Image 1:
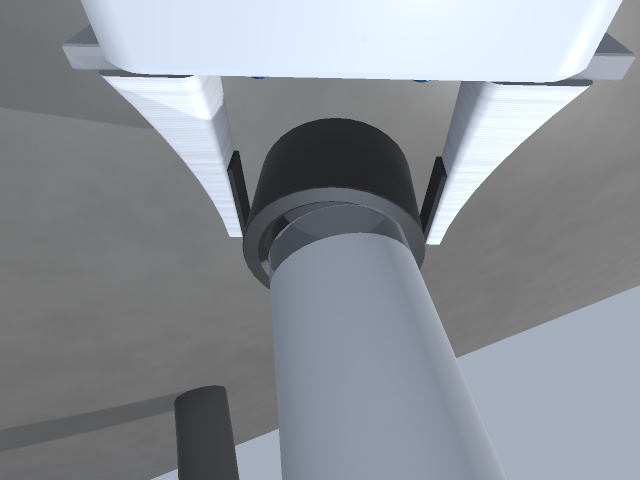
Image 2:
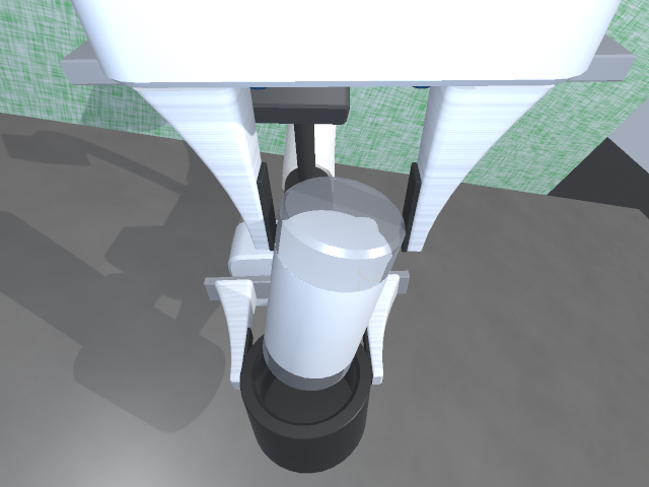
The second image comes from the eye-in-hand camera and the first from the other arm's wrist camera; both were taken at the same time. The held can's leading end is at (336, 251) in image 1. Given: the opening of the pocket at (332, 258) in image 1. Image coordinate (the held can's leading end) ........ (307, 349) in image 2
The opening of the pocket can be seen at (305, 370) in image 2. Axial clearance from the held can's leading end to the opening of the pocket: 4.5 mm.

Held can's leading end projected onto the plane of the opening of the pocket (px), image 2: (308, 354)
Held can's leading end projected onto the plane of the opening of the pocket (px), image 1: (336, 242)
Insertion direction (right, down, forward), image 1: [0.05, -0.72, 0.69]
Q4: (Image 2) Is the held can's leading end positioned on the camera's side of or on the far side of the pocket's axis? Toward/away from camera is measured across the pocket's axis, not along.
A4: Far side
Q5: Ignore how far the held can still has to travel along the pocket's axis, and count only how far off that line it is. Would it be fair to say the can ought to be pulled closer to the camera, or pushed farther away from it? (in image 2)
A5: pulled
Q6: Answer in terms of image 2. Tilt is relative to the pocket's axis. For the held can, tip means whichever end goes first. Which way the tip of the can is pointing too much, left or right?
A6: It points too much to the left.
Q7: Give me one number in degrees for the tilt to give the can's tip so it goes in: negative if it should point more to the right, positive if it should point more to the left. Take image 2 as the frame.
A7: -10.8°
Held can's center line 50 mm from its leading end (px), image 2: (324, 284)
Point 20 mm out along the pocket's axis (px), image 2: (303, 347)
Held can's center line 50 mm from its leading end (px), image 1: (371, 404)
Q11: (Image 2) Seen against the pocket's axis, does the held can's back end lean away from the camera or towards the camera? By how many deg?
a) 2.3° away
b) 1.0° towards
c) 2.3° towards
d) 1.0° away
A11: c
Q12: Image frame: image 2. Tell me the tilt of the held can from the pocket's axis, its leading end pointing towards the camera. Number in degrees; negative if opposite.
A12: -2.3
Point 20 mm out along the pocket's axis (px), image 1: (331, 305)
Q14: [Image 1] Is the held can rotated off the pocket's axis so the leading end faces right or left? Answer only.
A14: Left
